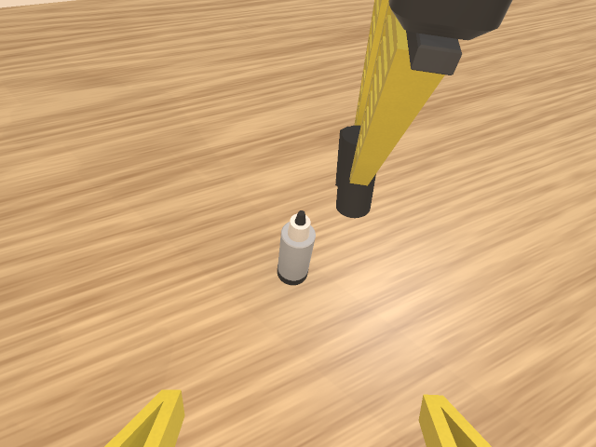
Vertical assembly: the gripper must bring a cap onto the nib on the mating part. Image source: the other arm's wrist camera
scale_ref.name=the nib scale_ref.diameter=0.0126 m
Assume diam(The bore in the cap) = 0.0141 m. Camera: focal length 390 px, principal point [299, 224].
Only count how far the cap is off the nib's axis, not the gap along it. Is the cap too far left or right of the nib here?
right

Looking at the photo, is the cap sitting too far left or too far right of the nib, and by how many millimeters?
Too far right, 25.7 mm

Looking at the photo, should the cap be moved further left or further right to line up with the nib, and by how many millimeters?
Further left, 25.7 mm

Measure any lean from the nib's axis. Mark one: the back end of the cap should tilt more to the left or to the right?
right

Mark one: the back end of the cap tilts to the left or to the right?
left

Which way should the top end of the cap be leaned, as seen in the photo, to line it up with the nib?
Right

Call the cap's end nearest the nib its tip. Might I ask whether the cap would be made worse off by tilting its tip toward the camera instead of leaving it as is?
Yes

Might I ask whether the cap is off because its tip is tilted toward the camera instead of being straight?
Yes
